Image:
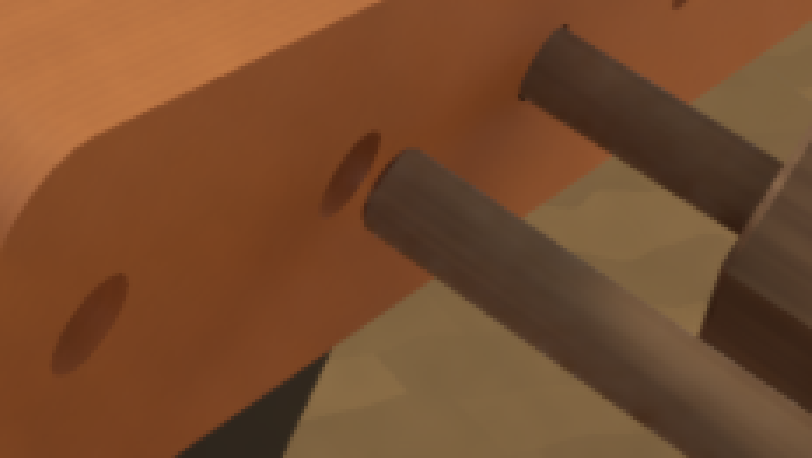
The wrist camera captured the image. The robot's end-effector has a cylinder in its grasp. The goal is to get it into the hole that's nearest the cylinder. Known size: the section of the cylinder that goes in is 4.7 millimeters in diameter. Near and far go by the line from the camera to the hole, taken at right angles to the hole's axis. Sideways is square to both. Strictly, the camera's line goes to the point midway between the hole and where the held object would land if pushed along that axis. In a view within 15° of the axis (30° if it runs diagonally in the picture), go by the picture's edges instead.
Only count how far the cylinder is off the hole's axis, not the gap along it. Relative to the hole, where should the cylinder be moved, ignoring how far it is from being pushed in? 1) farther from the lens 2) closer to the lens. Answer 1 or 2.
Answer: 1
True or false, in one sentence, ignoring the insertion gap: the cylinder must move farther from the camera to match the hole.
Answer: True, it must move farther from the camera.
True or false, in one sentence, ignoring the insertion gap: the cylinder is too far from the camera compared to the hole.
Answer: False, it is not too far from the camera.
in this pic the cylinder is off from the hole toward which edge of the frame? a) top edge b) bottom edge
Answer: a
